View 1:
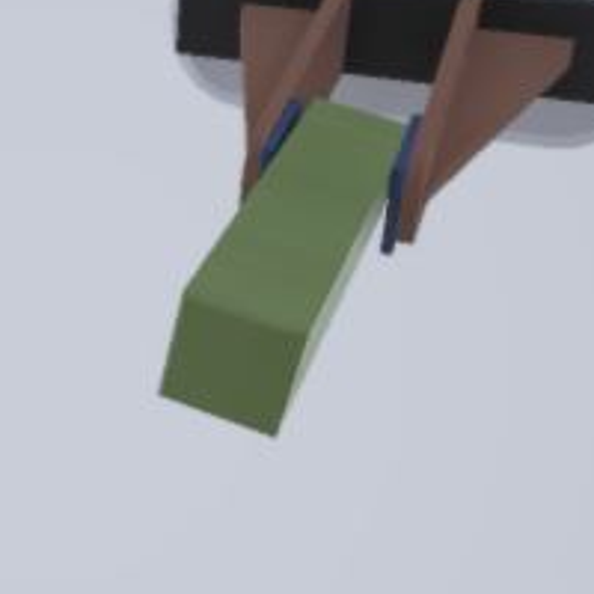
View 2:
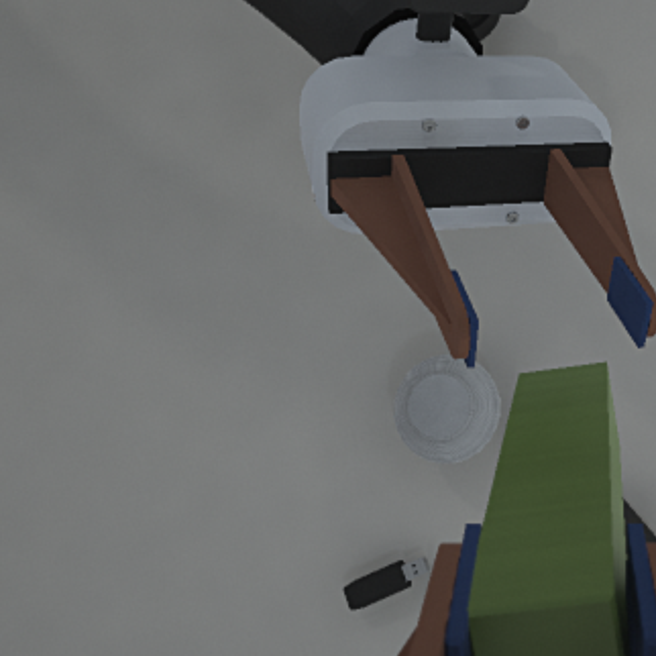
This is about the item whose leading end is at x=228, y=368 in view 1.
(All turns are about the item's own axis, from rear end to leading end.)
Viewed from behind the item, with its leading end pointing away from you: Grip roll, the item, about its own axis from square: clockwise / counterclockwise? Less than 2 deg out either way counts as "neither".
counterclockwise
